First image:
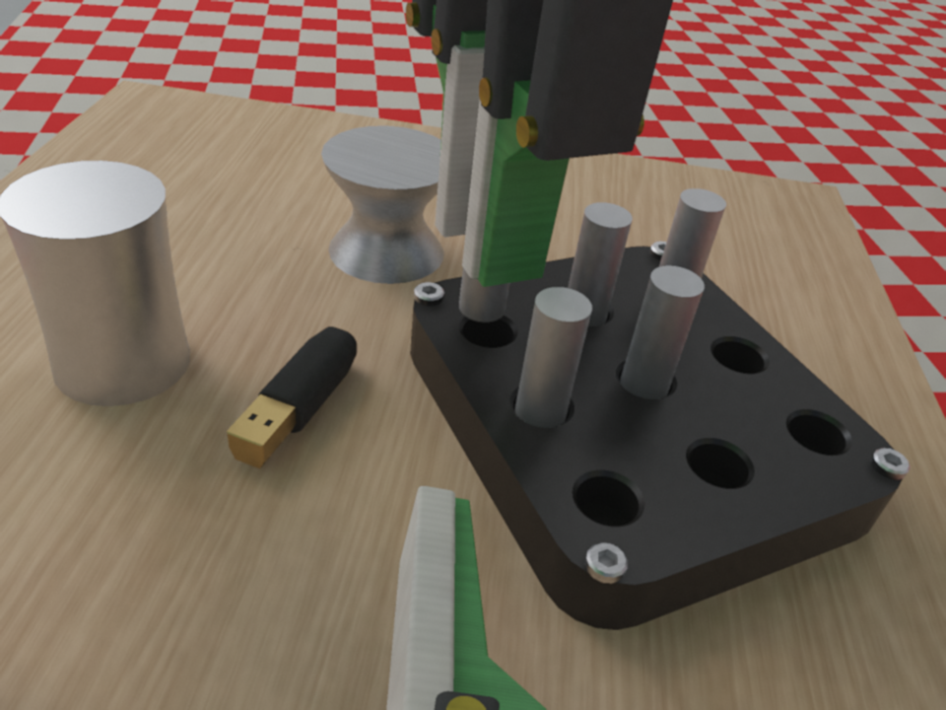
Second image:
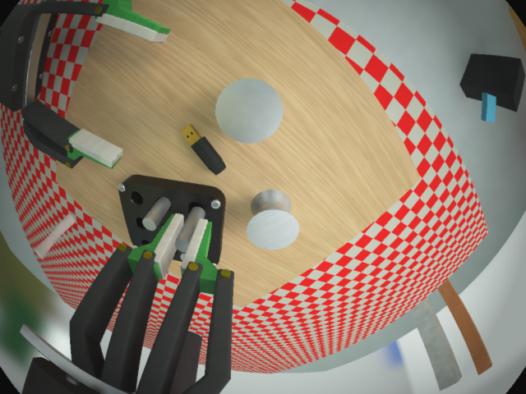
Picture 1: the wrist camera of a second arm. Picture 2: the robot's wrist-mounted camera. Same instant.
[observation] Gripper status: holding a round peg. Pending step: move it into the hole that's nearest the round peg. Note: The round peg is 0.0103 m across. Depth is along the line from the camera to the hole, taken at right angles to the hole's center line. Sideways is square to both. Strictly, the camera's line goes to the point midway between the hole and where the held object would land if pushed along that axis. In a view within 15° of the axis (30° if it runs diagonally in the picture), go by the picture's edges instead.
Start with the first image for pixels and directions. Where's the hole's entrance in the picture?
[488, 329]

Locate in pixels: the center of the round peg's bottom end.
[482, 307]

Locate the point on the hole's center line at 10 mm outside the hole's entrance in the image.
[493, 292]

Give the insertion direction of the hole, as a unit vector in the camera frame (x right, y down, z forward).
[-0.10, 0.76, 0.64]

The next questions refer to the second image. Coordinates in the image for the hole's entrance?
[195, 209]

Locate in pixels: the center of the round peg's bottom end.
[198, 212]

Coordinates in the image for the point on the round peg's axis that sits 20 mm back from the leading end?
[189, 231]

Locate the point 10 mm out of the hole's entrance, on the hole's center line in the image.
[191, 217]

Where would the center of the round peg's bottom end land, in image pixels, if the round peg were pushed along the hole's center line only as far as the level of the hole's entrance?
[199, 209]

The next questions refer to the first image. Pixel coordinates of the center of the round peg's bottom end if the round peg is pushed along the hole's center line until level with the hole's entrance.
[480, 320]

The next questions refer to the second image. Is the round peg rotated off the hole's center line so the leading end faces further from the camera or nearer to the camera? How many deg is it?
0°

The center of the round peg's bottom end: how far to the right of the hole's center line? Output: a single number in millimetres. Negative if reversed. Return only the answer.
3

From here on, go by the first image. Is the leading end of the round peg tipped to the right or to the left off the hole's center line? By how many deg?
0°

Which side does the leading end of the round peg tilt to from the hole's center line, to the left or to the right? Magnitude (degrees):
0°
